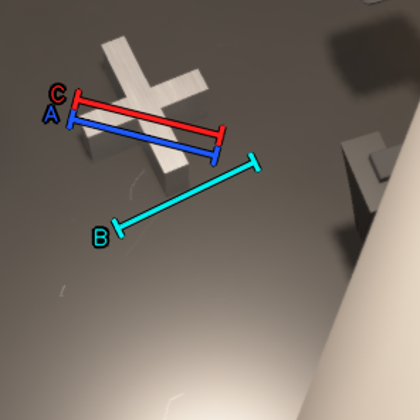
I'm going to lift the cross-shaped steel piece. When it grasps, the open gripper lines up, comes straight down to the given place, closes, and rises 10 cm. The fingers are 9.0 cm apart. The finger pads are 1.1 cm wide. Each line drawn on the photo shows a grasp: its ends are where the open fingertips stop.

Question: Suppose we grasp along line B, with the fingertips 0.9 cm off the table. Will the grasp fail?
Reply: Yes.
